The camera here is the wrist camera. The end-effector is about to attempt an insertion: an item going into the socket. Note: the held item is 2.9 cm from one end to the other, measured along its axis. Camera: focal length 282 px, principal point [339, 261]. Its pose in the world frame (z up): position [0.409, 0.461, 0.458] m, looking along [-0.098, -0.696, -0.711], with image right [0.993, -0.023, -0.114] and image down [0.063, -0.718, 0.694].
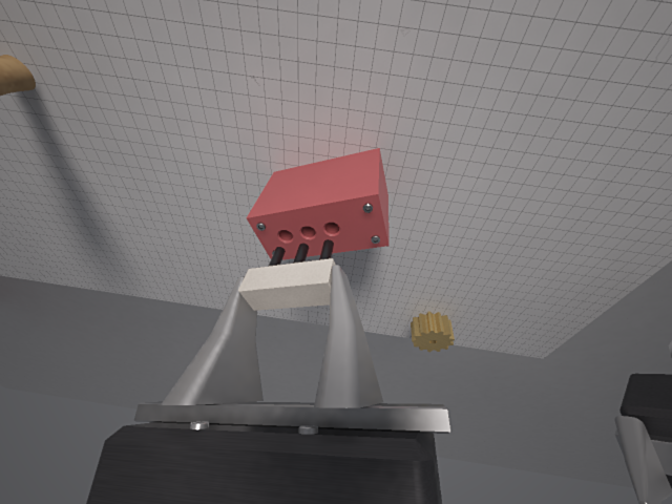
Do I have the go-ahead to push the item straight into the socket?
Yes. It's lined up and straight, so slide it straight in.
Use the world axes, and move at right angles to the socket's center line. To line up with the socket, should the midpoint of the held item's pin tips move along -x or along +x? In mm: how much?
0.1 mm +x
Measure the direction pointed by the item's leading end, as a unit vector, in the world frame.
[0.01, 0.00, -1.00]
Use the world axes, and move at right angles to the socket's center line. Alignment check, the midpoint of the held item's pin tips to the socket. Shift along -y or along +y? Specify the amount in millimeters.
0.6 mm +y
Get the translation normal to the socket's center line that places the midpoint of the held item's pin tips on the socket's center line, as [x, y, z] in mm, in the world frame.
[0.1, 0.6, 0.0]
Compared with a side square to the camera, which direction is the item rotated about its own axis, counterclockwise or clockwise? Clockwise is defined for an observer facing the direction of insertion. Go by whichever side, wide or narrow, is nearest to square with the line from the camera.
counterclockwise
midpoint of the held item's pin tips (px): [303, 247]
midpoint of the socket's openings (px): [308, 233]
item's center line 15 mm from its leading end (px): [296, 270]
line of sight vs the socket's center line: 41 degrees
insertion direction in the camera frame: [0.11, -0.69, 0.71]
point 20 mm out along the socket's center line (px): [299, 261]
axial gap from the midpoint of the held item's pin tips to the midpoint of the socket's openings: 9.6 mm
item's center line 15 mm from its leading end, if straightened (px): [296, 270]
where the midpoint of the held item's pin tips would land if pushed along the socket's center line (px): [308, 234]
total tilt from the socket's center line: 0 degrees
